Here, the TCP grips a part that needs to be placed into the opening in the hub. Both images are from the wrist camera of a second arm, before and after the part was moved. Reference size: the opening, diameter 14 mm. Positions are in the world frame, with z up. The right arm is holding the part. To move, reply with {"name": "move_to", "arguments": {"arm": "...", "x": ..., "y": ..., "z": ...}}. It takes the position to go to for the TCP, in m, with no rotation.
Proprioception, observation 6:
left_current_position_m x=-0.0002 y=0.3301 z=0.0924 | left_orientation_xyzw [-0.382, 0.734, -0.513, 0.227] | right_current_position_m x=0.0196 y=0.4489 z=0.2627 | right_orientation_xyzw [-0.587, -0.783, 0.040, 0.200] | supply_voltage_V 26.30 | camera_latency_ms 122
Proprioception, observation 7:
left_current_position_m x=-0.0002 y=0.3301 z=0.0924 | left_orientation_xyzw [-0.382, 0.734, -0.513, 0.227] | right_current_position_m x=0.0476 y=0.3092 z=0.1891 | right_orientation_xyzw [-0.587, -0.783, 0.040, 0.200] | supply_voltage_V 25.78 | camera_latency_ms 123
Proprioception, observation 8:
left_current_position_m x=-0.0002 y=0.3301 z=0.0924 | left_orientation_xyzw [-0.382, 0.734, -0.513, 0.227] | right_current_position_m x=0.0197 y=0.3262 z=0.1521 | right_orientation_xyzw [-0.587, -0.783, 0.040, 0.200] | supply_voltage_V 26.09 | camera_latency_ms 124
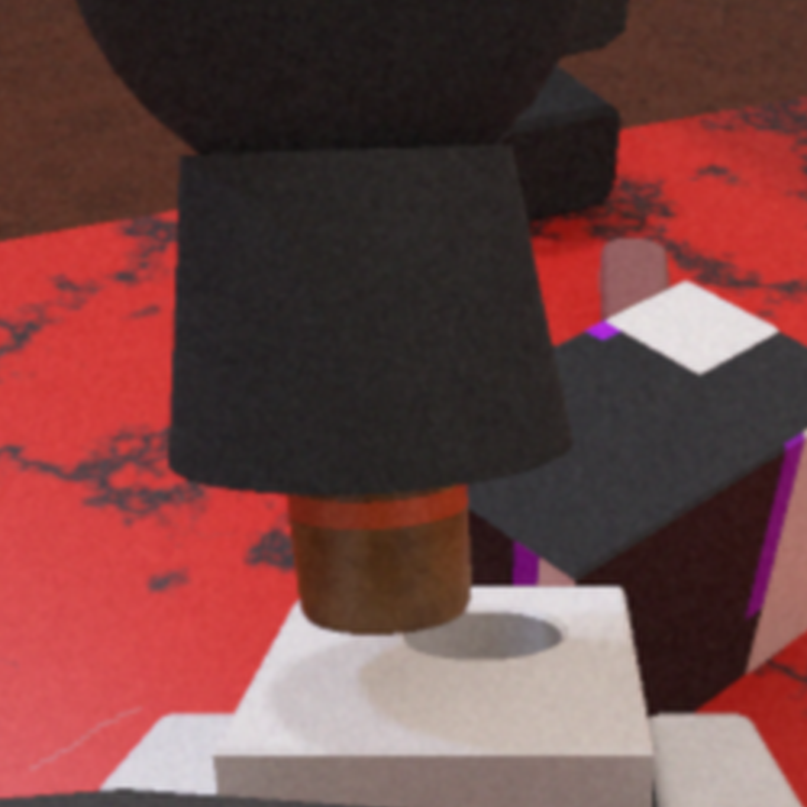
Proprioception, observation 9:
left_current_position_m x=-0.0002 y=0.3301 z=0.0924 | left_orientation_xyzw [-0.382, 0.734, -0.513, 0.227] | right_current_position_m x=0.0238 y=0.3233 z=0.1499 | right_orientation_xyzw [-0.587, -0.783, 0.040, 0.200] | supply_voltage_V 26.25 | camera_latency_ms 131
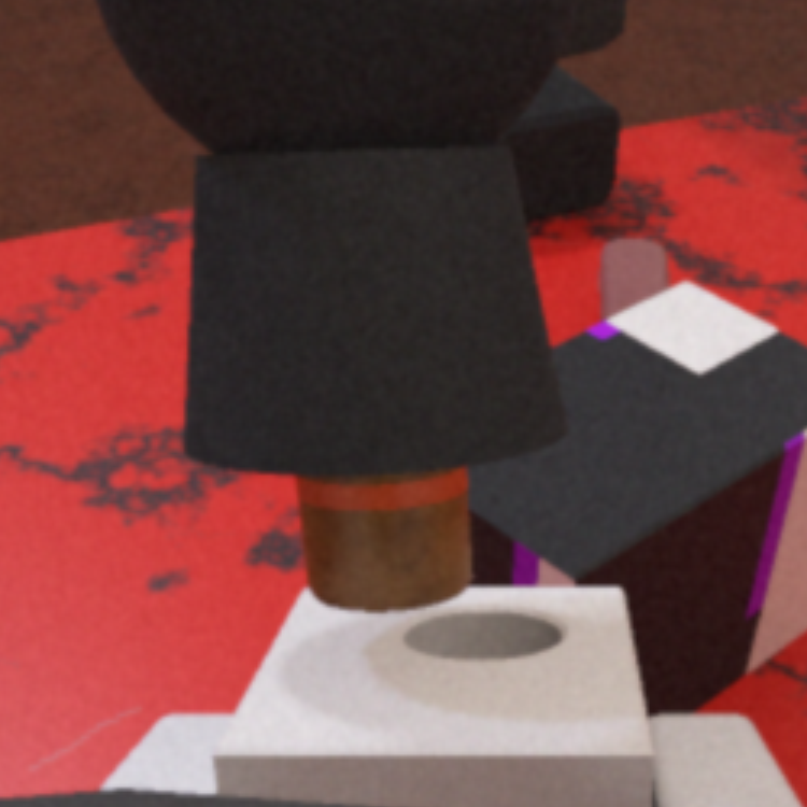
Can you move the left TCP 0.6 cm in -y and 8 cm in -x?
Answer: {"name": "move_to", "arguments": {"arm": "left", "x": -0.0802, "y": 0.3241, "z": 0.0924}}

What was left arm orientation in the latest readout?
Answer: [-0.382, 0.734, -0.513, 0.227]
